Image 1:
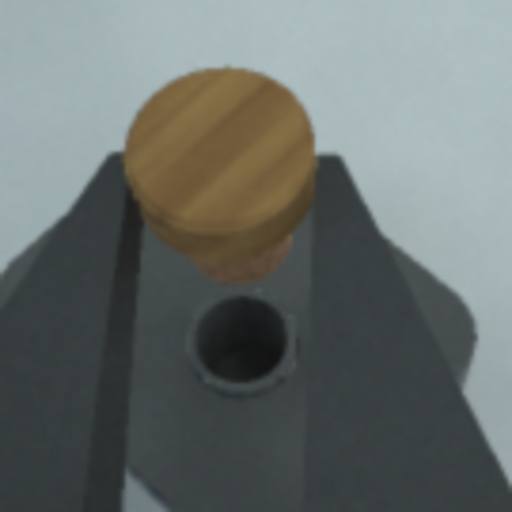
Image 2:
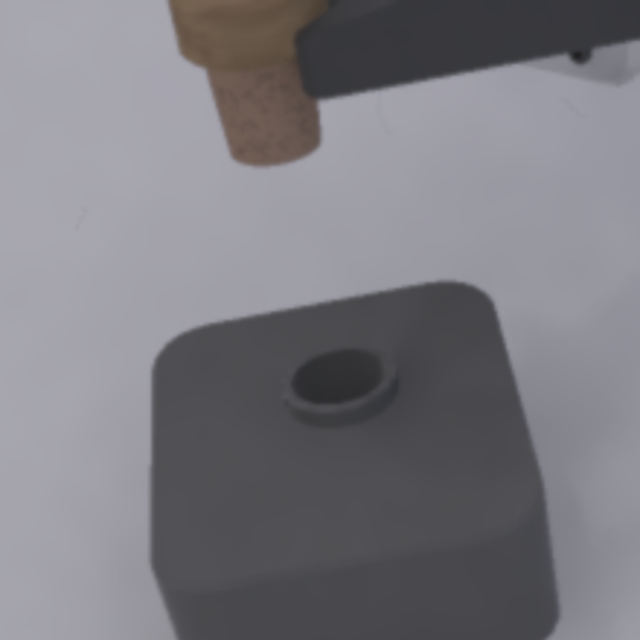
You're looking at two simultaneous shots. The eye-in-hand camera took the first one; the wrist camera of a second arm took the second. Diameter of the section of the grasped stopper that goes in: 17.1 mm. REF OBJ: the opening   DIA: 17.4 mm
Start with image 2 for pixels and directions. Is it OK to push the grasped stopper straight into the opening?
No. Move the grasped stopper 2 mm right and 4 mm towards the camera. Then guide it straight in.
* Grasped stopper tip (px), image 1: (239, 236)
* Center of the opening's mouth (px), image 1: (241, 339)
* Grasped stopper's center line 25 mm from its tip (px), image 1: (219, 150)
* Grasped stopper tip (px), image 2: (275, 145)
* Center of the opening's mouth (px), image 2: (338, 376)
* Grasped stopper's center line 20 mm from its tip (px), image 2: (251, 22)
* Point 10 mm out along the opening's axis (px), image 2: (327, 329)
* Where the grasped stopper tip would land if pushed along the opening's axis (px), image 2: (327, 366)
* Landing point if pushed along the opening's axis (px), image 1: (262, 345)

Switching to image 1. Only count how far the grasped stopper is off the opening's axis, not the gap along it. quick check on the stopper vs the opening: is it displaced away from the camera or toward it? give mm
toward the camera, 2 mm

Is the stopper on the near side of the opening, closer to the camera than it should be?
Yes
